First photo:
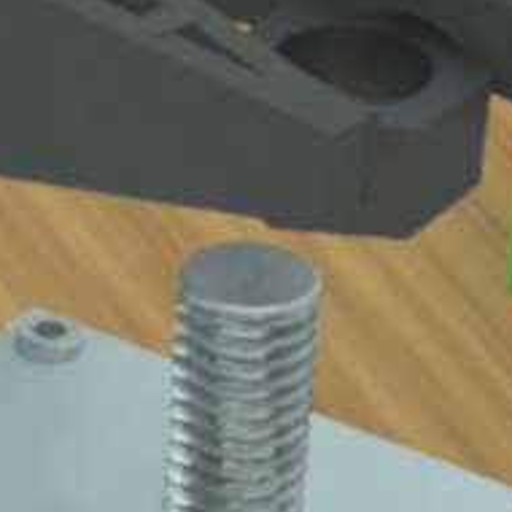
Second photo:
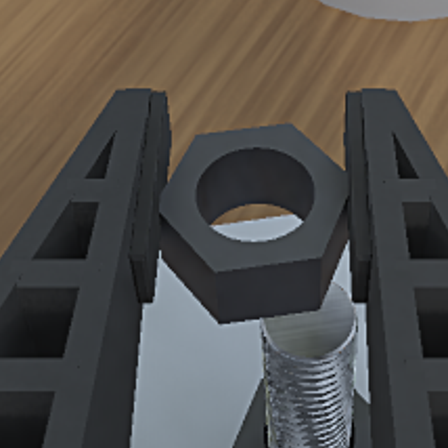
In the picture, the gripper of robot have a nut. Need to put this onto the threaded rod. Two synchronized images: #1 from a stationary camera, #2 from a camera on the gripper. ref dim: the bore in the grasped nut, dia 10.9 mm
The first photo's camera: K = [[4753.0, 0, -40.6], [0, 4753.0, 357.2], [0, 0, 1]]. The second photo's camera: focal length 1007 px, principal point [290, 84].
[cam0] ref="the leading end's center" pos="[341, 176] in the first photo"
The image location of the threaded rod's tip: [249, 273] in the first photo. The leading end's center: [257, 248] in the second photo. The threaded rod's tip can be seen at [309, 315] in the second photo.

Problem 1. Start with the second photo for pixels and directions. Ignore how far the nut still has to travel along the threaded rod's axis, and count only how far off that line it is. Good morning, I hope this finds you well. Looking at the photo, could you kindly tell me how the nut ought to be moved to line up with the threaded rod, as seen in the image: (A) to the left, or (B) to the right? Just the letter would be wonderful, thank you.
B
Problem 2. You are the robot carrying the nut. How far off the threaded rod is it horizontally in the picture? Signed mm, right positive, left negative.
-4.8 mm
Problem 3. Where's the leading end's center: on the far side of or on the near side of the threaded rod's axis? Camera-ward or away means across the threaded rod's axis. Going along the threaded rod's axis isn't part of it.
far side
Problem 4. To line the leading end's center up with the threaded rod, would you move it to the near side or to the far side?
near side
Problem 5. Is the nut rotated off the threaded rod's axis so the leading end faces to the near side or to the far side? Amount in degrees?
1.6° to the near side
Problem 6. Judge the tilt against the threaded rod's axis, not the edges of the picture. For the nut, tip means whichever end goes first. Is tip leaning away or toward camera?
toward
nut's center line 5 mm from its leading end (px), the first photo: [347, 111]
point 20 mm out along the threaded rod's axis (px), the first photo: [267, 7]
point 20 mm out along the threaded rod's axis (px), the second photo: [309, 192]
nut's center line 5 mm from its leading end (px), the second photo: [256, 216]
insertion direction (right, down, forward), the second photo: [0.01, 0.69, 0.72]
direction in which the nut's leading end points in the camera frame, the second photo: [0.00, 0.71, 0.70]
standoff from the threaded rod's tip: 7.0 mm
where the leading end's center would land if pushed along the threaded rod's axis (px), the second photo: [260, 287]
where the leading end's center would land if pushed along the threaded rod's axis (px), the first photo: [334, 267]
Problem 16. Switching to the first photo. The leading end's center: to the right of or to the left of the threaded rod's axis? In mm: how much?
5.7 mm right
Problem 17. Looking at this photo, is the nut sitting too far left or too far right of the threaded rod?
It's sitting too far right.
